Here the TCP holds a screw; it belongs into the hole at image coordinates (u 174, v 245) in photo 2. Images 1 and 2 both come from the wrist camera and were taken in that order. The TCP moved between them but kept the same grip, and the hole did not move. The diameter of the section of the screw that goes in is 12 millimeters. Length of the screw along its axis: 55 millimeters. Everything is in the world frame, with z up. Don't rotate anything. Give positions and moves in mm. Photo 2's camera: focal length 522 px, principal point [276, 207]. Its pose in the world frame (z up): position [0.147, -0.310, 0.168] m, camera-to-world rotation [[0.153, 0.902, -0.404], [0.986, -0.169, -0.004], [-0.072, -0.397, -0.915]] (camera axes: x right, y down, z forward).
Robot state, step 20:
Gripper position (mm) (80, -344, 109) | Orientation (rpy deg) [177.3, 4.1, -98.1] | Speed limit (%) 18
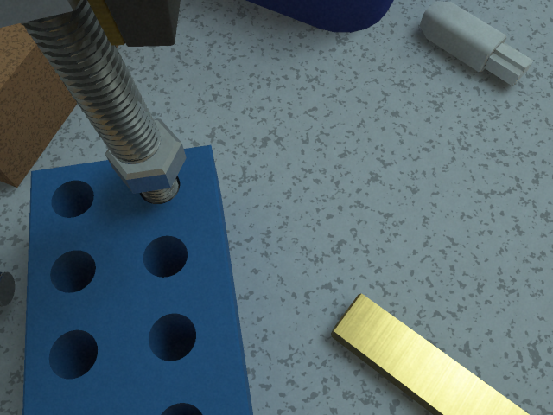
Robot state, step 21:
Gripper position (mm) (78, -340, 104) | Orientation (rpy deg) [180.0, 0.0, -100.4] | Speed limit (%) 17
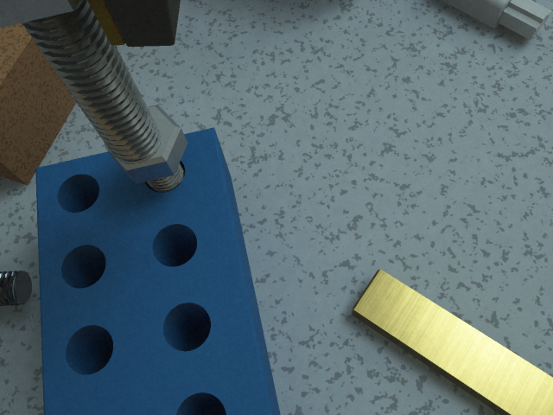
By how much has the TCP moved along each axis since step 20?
(-2, 4, -5)

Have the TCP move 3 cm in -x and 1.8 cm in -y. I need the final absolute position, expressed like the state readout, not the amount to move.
(48, -358, 104)

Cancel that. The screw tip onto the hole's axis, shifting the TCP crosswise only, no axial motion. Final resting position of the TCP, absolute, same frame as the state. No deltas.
(88, -342, 104)
